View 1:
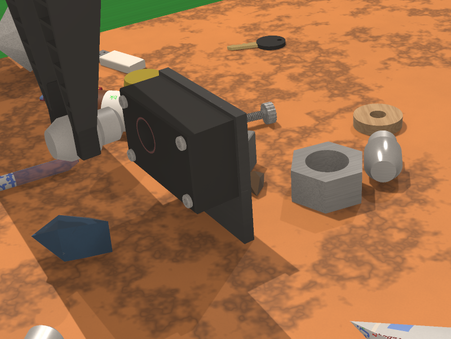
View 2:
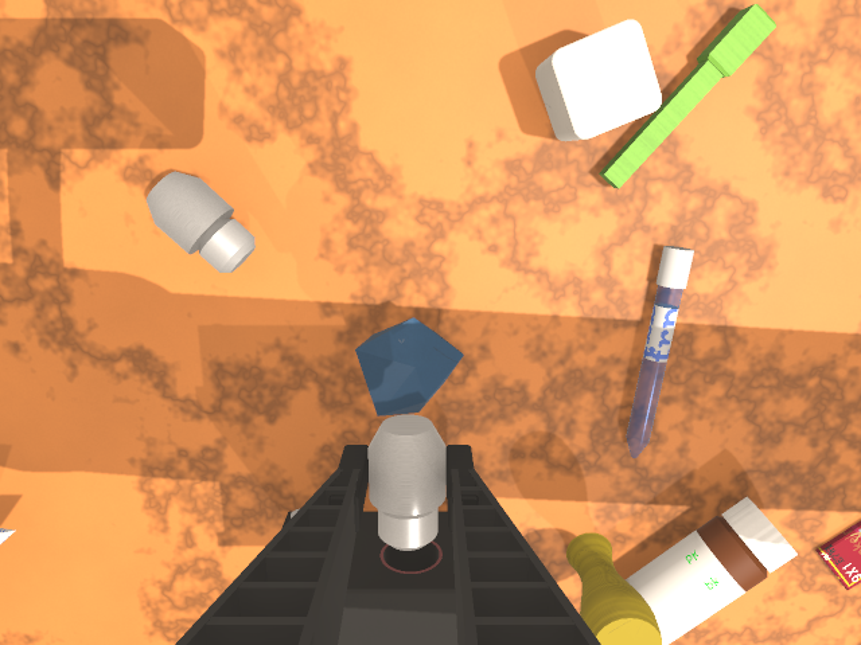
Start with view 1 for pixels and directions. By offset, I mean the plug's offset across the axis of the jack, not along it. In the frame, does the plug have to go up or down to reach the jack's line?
It has to go down in the frame.
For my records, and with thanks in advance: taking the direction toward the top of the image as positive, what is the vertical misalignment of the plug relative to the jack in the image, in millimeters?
+11.1 mm
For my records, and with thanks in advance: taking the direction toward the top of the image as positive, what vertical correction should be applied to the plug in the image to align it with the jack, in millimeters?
-11.1 mm
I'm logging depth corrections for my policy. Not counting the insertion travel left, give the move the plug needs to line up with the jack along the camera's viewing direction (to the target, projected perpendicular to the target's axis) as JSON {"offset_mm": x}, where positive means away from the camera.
{"offset_mm": 6.7}
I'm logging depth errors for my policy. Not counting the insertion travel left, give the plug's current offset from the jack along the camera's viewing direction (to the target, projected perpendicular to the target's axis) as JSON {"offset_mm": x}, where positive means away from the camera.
{"offset_mm": -6.7}
